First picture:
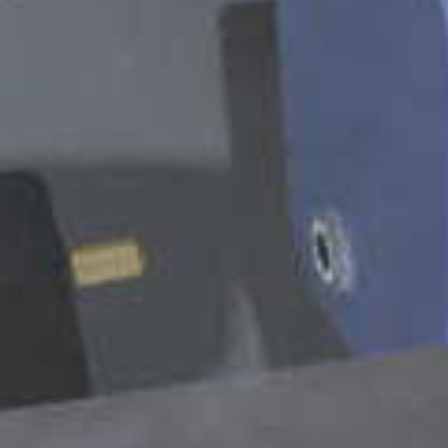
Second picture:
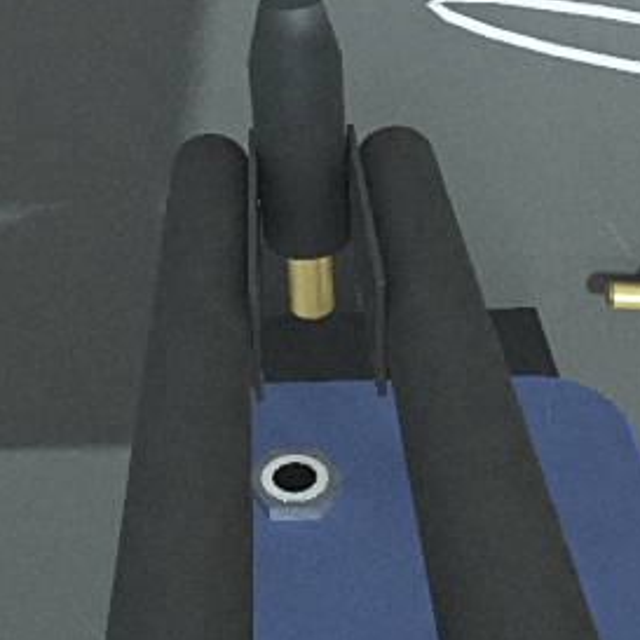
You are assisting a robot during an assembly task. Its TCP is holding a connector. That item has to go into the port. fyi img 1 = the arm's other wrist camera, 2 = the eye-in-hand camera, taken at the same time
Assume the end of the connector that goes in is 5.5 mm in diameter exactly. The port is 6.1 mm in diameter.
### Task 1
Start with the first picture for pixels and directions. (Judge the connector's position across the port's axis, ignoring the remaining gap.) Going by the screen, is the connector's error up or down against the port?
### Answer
The error is up on the screen.

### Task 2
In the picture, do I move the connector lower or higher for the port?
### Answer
Move it lower in the picture.
